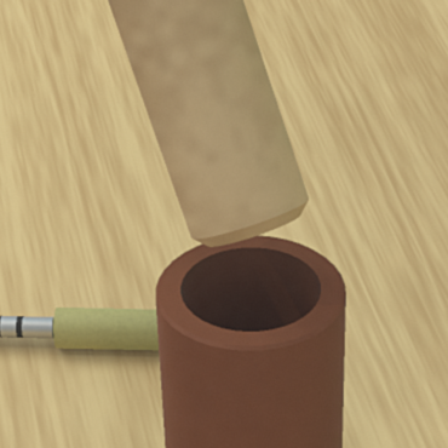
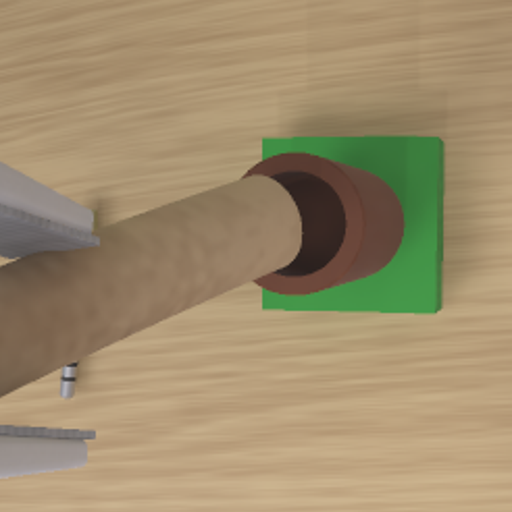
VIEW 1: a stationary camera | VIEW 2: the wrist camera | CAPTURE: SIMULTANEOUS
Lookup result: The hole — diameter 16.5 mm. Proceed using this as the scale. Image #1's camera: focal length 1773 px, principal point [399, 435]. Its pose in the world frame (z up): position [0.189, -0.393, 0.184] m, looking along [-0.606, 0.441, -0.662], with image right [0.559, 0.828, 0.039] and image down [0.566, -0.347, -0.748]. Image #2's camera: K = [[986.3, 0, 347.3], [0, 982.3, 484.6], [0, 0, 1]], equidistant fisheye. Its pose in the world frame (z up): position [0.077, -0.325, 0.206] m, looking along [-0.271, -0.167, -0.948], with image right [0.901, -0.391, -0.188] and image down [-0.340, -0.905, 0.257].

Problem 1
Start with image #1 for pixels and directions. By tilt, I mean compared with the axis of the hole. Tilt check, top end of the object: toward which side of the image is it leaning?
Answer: Left
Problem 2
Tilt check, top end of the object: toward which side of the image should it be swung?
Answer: Right
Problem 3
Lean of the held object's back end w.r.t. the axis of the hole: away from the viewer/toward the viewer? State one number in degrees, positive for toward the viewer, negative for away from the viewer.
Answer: -27.5
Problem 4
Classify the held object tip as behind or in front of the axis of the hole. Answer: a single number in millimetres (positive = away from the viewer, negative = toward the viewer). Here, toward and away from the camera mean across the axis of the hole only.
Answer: 1.5
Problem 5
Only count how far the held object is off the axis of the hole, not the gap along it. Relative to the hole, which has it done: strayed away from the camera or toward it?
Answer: away
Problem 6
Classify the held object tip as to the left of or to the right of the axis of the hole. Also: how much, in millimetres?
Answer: 0.5 mm right
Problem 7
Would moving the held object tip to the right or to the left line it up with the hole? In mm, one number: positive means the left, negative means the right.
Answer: 0.5
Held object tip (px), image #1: [254, 229]
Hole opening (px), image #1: [251, 288]
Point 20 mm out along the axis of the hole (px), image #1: [248, 142]
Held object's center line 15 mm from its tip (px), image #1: [211, 104]
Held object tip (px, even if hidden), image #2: [271, 219]
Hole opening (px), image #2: [293, 223]
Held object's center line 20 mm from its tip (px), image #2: [170, 259]
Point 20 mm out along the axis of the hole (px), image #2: [257, 224]
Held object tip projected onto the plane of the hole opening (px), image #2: [284, 219]
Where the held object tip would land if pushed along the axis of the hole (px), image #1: [255, 280]
